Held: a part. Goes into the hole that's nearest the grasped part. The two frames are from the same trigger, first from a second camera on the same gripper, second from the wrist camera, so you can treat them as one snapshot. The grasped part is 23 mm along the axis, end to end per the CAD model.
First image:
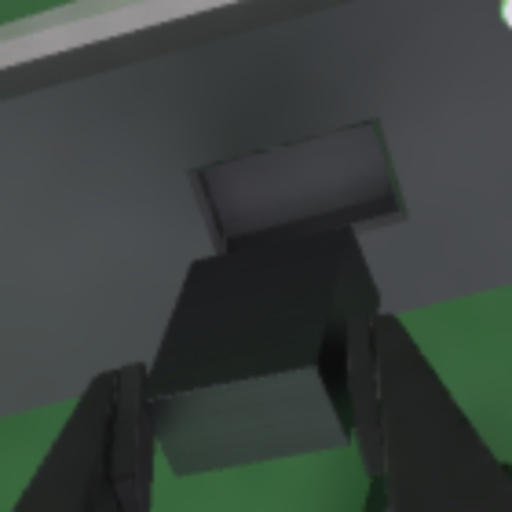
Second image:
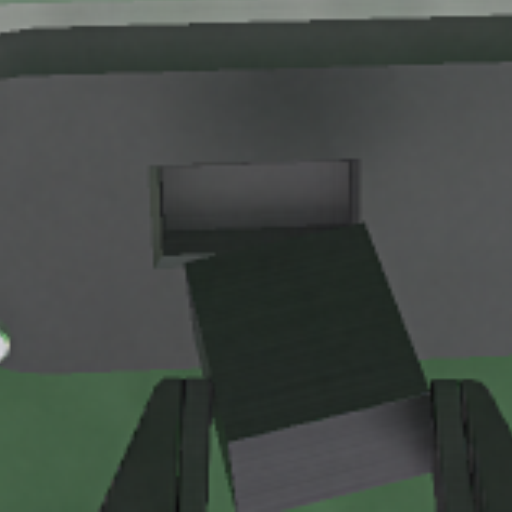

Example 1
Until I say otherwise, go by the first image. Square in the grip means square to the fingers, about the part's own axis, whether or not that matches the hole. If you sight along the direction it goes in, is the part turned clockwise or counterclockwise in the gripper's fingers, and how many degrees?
Counterclockwise, 7 degrees

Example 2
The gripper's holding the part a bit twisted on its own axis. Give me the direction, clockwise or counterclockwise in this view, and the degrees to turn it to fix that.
Clockwise, 7°

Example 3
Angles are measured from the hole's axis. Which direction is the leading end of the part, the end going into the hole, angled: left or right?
right

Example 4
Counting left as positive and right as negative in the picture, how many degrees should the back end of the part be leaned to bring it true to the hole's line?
-11°

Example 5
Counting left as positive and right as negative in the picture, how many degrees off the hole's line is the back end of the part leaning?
11°

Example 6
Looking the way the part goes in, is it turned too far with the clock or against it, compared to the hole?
Against it

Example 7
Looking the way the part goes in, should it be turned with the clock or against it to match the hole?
With it

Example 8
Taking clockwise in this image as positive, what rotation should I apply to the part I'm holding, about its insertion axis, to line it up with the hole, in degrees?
+4°

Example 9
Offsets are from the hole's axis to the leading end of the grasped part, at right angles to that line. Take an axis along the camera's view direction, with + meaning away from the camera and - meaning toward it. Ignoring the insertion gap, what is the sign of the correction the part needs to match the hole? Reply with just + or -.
-

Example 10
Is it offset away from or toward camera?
Away

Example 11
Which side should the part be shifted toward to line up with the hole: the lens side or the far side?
the lens side

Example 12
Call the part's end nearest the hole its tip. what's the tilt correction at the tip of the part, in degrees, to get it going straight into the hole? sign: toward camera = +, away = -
-3°

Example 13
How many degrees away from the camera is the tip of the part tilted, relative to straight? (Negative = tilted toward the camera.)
-3°

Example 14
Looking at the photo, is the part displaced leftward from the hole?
Yes
